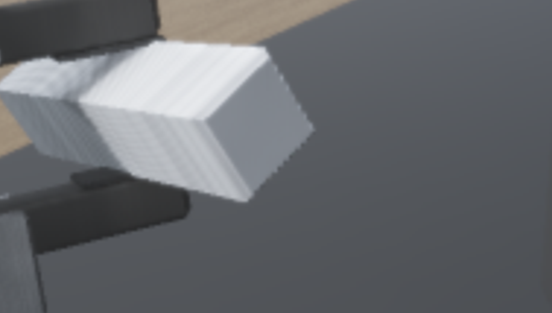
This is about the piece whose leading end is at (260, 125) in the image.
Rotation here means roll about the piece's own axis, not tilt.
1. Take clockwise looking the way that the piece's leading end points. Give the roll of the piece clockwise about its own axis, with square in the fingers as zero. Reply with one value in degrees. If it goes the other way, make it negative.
26
